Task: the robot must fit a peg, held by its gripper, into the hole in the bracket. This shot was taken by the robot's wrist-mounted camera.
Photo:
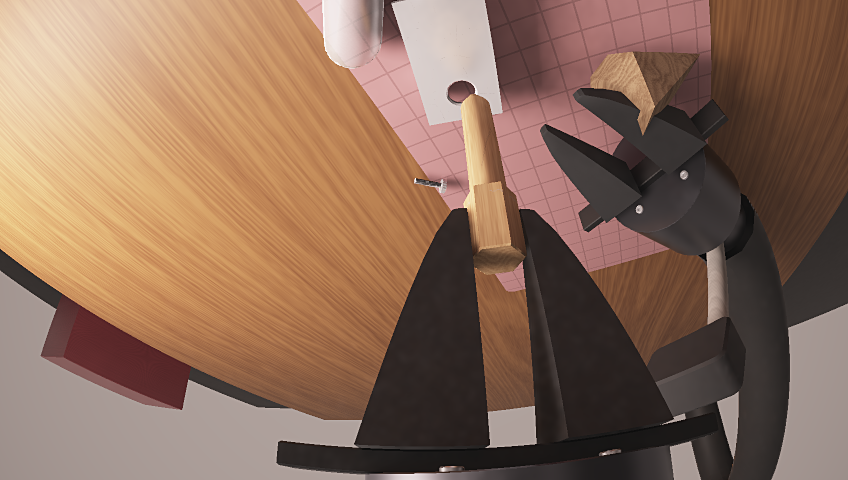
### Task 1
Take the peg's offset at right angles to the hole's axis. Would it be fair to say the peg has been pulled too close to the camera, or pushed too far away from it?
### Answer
pulled

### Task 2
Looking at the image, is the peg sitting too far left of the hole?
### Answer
No

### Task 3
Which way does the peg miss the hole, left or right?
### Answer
right
